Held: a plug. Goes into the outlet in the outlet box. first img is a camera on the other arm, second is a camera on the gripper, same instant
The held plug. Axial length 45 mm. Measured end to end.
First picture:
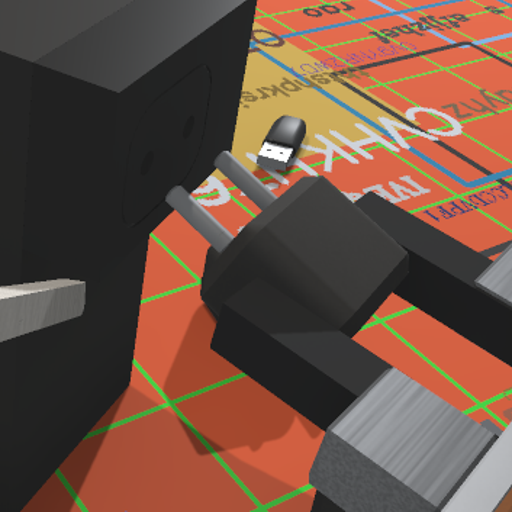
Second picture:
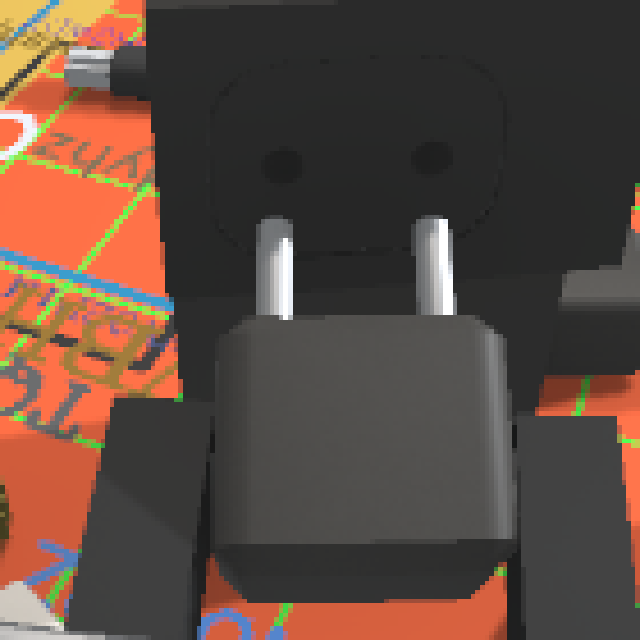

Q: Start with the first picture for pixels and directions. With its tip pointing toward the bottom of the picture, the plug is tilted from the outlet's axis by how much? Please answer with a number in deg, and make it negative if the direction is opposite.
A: -22.7
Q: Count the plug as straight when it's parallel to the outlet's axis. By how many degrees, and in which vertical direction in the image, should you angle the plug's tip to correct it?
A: 22.7° down
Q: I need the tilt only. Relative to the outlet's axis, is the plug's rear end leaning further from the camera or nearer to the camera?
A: Further
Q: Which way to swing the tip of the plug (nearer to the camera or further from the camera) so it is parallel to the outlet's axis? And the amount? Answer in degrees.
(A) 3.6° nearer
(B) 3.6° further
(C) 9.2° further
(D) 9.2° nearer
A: C
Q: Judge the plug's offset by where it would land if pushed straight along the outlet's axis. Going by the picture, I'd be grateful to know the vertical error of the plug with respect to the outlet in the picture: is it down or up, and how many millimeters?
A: Down, 3.7 mm
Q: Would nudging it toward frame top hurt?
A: No
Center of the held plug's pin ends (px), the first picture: (196, 173)
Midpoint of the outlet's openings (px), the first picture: (168, 144)
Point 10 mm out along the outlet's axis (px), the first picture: (210, 160)
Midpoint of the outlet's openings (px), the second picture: (358, 162)
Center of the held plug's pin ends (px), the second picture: (353, 223)
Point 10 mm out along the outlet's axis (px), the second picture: (370, 212)
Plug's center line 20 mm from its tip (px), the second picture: (357, 378)
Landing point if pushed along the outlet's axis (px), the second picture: (344, 184)
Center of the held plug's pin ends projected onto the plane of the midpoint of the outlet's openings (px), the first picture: (163, 160)
